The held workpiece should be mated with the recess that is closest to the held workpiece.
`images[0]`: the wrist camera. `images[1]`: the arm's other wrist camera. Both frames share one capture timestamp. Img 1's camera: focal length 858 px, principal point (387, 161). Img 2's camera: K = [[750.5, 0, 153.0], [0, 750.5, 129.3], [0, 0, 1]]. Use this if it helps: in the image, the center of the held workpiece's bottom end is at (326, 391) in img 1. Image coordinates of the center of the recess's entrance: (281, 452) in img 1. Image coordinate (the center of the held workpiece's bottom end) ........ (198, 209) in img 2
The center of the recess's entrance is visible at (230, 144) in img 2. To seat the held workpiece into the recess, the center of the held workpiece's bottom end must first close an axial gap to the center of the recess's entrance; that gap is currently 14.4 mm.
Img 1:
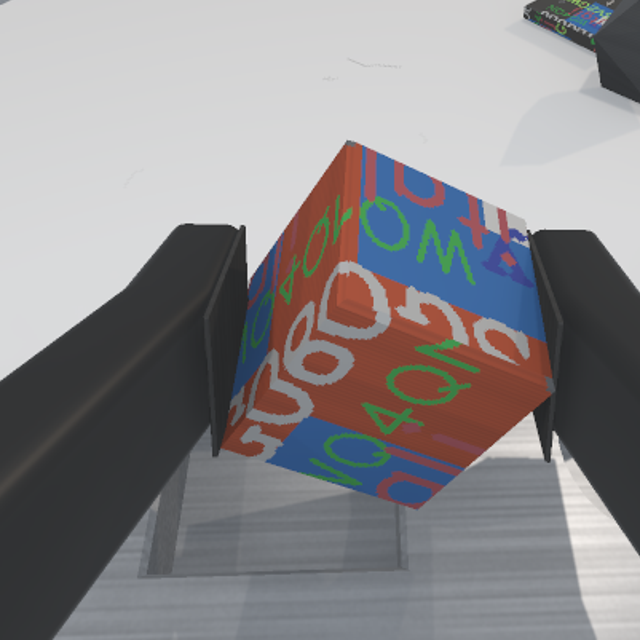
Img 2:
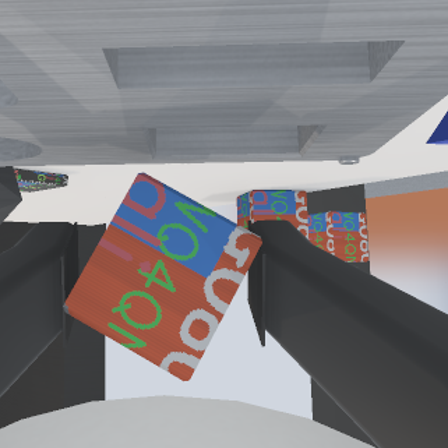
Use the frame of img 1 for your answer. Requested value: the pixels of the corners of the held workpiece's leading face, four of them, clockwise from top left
(252, 287), (406, 346), (409, 505), (225, 447)

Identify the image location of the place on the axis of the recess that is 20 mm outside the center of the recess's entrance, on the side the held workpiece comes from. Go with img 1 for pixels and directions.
(271, 372)

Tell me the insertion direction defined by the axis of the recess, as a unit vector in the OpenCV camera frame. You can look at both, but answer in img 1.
[-0.01, 0.76, 0.65]

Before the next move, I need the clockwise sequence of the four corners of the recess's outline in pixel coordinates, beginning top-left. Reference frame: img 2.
(146, 129), (321, 126), (298, 156), (156, 159)

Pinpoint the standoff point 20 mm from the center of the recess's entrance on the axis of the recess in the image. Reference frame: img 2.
(232, 234)

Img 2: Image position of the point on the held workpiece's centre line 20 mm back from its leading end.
(154, 290)

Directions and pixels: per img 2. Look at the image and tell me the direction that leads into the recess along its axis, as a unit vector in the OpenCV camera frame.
[-0.01, -0.98, 0.21]

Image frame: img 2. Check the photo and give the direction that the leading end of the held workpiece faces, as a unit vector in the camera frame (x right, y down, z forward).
[0.49, -0.86, 0.15]

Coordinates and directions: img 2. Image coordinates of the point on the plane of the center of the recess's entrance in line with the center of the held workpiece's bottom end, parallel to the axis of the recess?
(197, 145)

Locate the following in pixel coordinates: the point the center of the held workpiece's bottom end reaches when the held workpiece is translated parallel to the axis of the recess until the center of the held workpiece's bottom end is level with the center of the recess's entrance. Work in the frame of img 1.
(329, 446)

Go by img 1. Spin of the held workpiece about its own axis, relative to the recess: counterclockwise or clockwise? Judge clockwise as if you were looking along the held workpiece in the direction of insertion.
Clockwise

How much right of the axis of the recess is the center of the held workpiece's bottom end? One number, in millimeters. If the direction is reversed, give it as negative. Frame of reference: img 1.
+7.3

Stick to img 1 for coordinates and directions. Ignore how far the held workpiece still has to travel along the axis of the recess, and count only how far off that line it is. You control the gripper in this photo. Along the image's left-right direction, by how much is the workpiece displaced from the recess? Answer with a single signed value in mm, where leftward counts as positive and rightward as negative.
-7.3 mm

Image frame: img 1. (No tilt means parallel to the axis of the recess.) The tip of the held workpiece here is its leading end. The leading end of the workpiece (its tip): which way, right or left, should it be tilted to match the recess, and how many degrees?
Right, 29.5°

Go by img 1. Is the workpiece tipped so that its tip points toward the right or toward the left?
Its tip points toward the left.

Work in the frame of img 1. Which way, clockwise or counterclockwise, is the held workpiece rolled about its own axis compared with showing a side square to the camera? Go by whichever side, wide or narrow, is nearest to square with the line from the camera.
Counterclockwise
